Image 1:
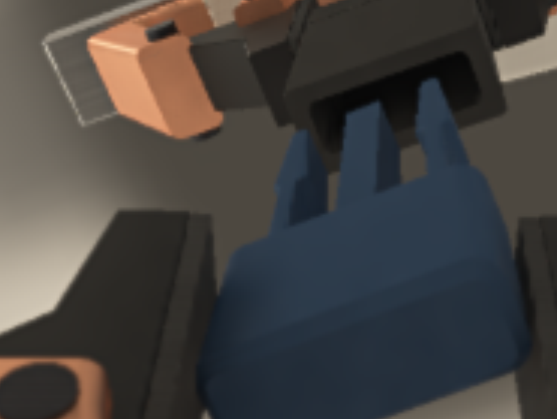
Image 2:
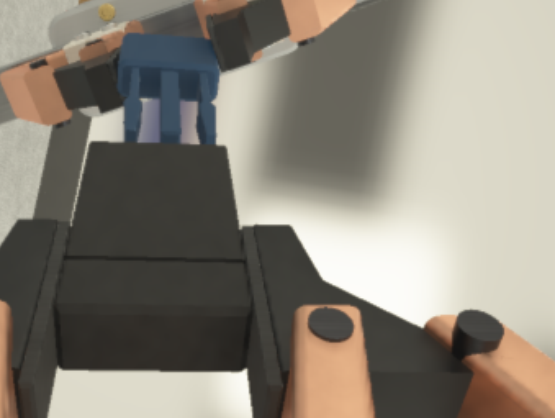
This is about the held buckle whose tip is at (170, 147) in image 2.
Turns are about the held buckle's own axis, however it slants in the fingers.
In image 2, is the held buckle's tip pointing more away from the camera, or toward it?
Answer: toward
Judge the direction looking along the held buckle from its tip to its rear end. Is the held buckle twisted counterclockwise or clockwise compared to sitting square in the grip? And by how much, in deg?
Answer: clockwise, 24 degrees
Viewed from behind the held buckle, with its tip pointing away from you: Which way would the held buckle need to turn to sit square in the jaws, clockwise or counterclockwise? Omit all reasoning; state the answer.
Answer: clockwise
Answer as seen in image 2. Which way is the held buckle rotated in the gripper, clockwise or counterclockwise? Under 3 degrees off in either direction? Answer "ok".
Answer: clockwise
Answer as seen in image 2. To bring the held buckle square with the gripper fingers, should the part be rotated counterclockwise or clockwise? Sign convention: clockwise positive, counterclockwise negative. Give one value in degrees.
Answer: -24
